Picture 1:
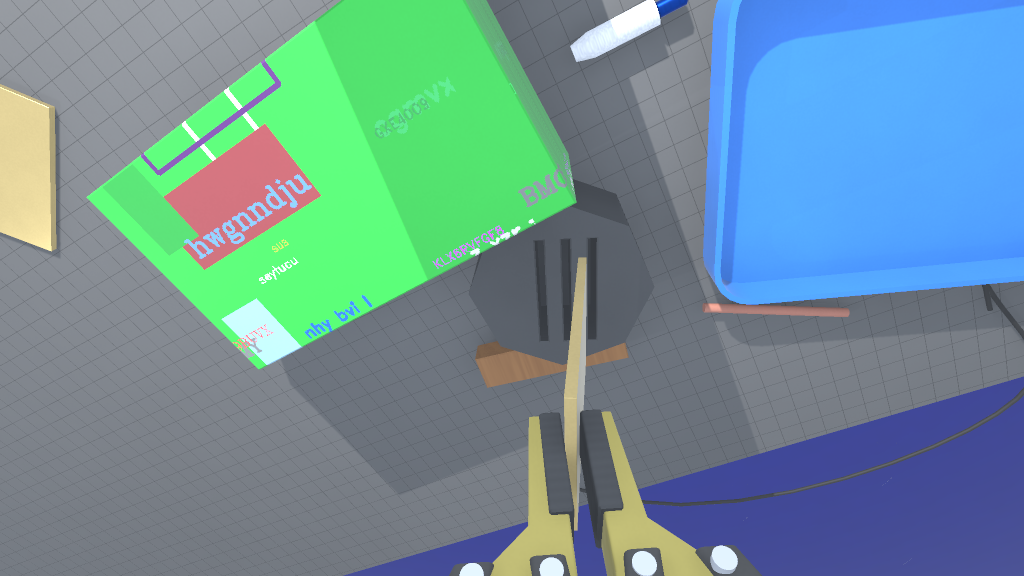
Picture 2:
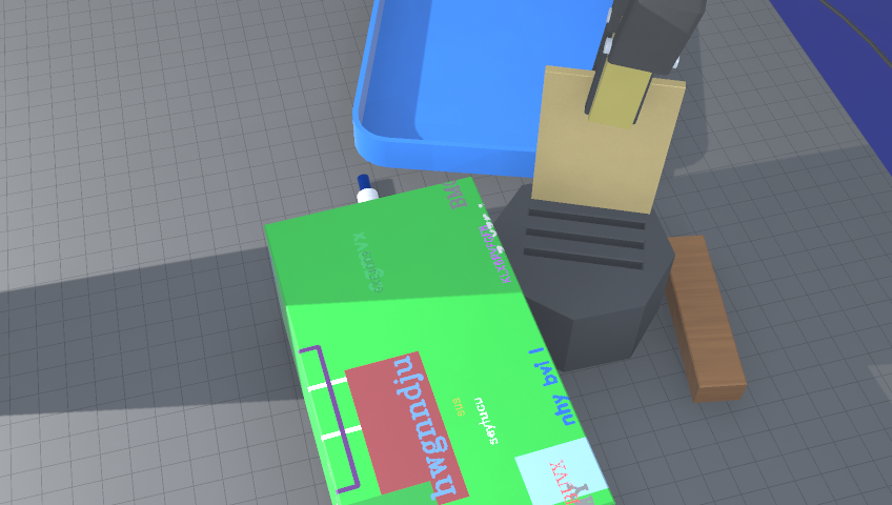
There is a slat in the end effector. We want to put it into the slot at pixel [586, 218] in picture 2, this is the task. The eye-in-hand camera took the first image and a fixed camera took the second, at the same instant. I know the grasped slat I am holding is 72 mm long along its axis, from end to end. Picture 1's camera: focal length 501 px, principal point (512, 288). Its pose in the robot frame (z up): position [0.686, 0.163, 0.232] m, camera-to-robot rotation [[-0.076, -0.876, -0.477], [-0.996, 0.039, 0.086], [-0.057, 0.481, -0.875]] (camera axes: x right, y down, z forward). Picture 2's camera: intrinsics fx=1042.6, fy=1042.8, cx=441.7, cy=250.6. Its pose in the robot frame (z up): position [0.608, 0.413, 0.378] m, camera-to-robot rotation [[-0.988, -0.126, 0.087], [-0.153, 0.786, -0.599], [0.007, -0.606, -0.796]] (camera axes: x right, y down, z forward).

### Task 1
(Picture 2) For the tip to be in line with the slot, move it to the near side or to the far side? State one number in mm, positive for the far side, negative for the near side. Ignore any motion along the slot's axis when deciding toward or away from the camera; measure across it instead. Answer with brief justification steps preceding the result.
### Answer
Picture 2: tip at (590, 203), slot at (586, 218)
Picture 1: tip at (582, 312), slot at (592, 292)
Let g be the gap along the axis, d the offset away from picture 2's camera, and s the offset to the right in picture 2
s ≈ 0.5 mm
In picture 2 it looks 5.8 mm out along the axis: 0.64 g + 0.77 d = 5.8
In picture 1 it looks -4.8 mm across the axis (right is positive): 0.98 d - 0.22 s = -4.8
Solving: g = 14.8 mm, d = -4.8 mm
Answer: 4.8
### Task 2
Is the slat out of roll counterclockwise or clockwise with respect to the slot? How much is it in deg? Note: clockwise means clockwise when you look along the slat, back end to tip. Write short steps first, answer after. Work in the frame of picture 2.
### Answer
Across its tip, its midline runs from (531, 195) to (650, 211)
Matched to the slot, that would run from (531, 196) to (650, 210)
So it's rolled about 1° clockwise
Answer: clockwise, 1°
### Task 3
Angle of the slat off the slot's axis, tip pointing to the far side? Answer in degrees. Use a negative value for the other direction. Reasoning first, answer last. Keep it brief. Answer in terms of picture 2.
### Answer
Tip at (590, 203)
30 mm back along its center line: (599, 156)
If it were straight, that would be at (600, 149)
The difference has a component of 6.3 px to the near side
At about 2.06 px/mm, that's 6.3 / 2.06 = 3.1 mm
Its back end leans asin(3.1 / 30) = 6° that way, so its tip points to the far side
Answer: 6
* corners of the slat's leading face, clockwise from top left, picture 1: (578, 257), (586, 257), (585, 362), (578, 362)
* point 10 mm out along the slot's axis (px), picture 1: (594, 305)
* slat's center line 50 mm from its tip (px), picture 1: (575, 406)
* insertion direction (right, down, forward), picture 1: [0.06, -0.48, 0.87]
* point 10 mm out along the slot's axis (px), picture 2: (589, 202)
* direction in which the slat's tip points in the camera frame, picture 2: [0.01, 0.52, 0.85]
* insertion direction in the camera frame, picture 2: [-0.01, 0.61, 0.80]
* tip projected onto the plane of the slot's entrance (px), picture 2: (585, 227)
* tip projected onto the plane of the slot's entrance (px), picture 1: (579, 293)
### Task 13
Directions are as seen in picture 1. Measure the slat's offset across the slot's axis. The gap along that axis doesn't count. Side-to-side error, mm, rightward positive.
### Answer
-4.8 mm
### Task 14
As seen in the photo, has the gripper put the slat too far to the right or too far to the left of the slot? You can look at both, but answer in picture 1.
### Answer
It has put it too far to the left.
